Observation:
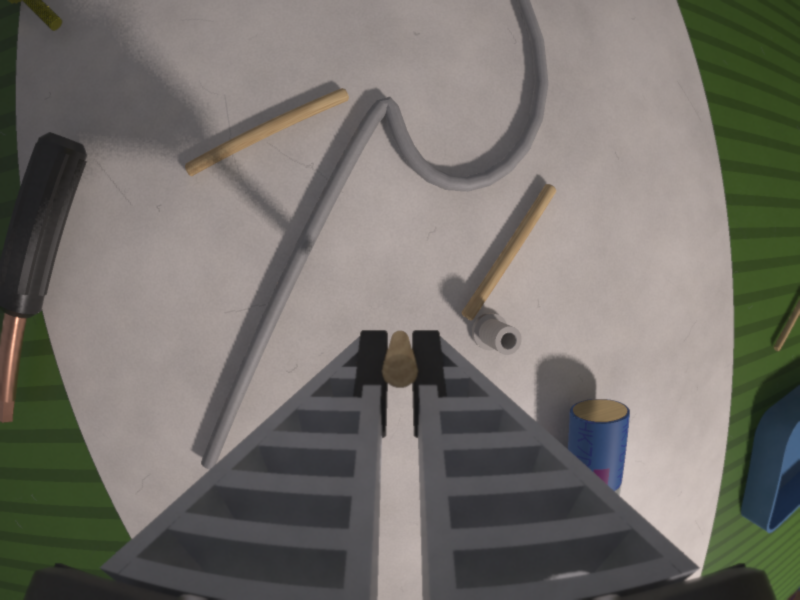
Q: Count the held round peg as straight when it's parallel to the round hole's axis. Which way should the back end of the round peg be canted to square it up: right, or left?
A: It should be canted right.

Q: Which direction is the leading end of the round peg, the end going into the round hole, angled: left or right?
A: right

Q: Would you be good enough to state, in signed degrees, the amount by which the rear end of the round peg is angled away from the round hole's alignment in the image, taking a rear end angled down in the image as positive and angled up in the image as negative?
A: -8°

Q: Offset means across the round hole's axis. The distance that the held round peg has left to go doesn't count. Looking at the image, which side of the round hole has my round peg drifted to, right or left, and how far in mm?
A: Left, 40.8 mm

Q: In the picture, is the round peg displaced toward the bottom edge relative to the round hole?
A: No
